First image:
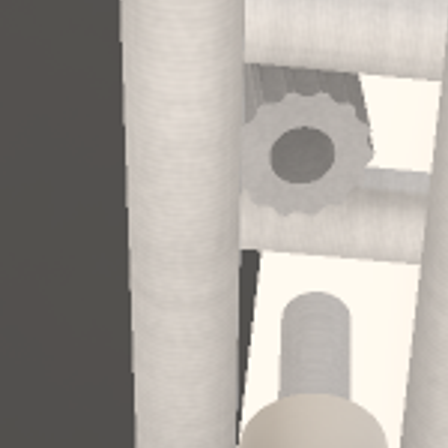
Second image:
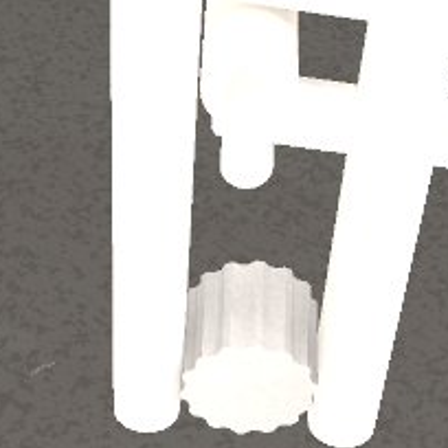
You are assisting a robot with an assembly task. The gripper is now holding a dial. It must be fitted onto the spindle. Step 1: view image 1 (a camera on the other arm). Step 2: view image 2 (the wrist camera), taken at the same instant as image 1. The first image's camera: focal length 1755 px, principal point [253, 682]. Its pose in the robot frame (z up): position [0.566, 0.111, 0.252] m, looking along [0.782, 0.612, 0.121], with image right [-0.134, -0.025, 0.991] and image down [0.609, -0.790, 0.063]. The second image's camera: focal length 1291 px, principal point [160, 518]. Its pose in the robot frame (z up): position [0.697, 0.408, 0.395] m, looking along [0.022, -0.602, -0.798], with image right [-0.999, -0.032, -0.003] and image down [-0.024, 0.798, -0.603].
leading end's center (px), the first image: [302, 155]
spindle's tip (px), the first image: [316, 319]
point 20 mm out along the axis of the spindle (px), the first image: [318, 209]
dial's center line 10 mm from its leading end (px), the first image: [293, 106]
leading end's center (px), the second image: [250, 308]
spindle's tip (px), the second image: [246, 166]
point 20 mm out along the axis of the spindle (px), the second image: [243, 253]
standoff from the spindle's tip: 28.4 mm
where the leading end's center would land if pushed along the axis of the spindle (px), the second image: [253, 179]
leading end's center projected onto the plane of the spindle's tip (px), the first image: [297, 308]
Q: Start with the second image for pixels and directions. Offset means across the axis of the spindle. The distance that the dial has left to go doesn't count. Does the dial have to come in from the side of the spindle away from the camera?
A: Yes
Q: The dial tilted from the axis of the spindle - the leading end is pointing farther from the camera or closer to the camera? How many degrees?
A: closer, 7 degrees
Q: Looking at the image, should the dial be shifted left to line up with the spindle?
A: Yes
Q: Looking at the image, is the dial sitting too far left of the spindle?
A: No
